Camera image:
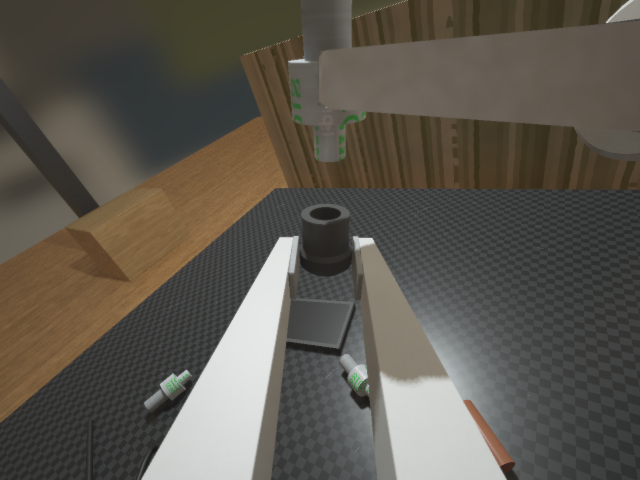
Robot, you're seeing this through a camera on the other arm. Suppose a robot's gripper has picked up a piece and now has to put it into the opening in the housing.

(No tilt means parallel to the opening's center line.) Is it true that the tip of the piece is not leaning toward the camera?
Yes

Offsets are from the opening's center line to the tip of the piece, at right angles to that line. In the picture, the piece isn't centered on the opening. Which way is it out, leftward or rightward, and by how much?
Rightward, 2 mm

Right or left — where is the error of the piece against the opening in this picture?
Right

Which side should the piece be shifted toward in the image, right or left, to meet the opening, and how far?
Left, 2 mm
